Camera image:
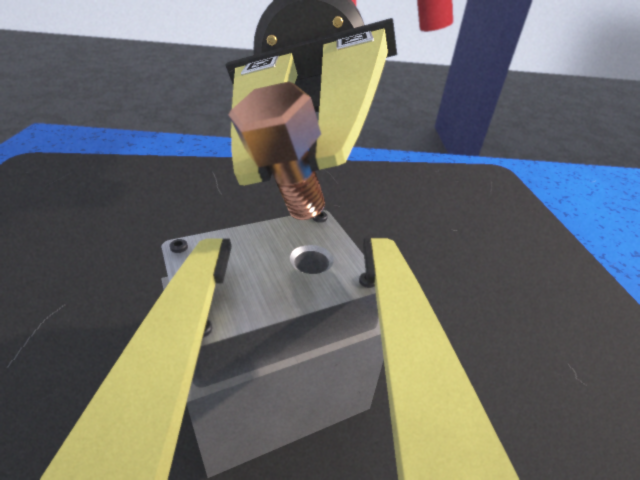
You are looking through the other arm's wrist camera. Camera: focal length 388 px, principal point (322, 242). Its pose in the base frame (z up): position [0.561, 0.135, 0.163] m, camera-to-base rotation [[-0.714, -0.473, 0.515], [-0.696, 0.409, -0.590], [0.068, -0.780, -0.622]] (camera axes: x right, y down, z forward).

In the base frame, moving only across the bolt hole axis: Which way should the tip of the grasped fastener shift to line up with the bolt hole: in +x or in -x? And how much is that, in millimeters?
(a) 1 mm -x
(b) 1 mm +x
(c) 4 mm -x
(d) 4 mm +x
a
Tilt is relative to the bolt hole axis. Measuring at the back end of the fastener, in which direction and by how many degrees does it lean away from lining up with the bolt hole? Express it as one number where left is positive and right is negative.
+18°
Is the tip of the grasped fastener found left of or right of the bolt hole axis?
left
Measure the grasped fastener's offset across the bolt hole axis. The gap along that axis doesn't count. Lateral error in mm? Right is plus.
-2 mm
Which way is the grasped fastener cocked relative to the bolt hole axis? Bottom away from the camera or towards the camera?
away
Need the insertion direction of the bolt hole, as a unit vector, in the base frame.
[0.00, 0.00, -1.00]
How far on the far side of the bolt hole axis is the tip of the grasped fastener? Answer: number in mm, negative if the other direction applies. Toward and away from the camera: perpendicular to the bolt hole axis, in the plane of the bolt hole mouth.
-1
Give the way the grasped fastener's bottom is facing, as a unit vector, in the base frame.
[-0.10, -0.34, -0.94]
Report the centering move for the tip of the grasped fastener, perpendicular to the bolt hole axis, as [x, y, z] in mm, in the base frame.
[-1.4, -2.1, 0.0]
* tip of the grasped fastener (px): (307, 207)
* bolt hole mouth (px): (311, 258)
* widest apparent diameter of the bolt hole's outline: 35 px
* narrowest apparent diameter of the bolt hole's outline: 23 px
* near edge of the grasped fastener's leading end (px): (307, 220)
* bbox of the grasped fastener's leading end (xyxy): [289, 194, 325, 220]
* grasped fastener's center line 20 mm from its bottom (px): (287, 156)
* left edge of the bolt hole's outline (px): (294, 257)
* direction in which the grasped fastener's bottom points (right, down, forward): [0.24, 0.64, 0.73]
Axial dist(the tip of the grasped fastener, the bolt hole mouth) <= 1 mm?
no
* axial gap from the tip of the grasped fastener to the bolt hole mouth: 22 mm
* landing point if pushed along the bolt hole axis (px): (304, 259)
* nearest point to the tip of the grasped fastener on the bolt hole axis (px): (315, 206)
